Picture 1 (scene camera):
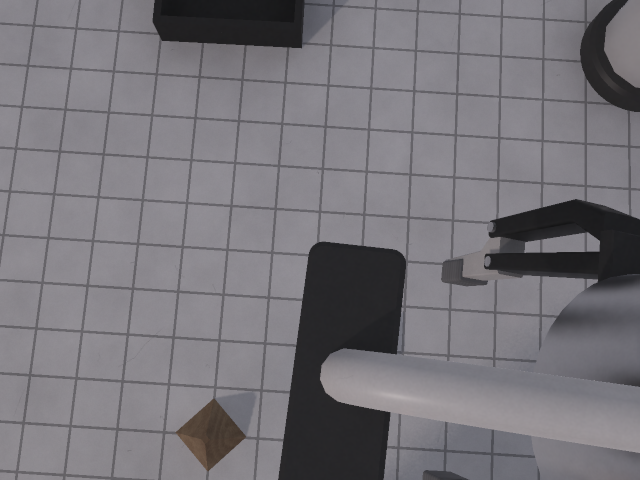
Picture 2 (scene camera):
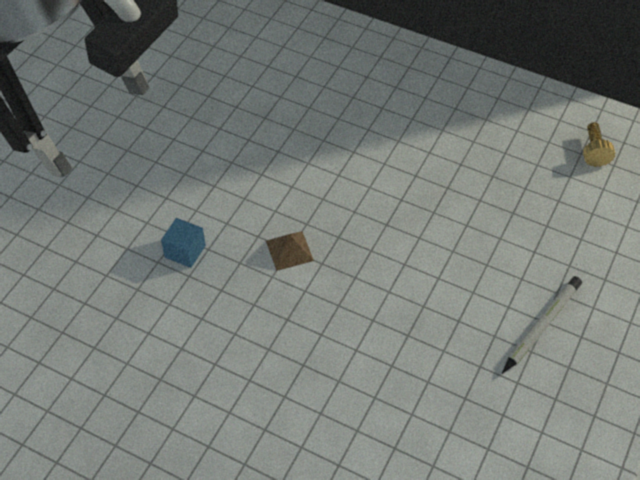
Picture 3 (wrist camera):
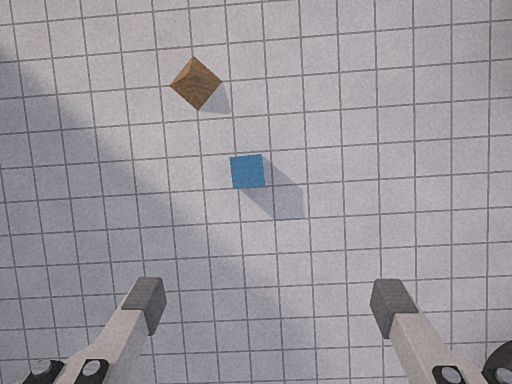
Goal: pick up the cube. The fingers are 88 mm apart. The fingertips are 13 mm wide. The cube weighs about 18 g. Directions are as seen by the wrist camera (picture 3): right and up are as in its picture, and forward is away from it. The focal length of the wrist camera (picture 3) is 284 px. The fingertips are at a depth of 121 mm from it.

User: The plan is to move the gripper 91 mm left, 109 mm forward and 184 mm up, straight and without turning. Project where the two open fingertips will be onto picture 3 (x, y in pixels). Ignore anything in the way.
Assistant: (96, 19) and (203, 16)

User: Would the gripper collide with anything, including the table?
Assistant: No.

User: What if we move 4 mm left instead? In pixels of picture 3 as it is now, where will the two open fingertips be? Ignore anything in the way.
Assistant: (156, 290) and (361, 292)

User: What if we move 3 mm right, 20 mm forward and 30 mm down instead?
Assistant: (184, 335) and (361, 338)

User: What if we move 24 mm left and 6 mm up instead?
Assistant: (109, 277) and (314, 279)

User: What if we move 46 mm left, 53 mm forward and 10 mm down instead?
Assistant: (119, 276) and (260, 277)
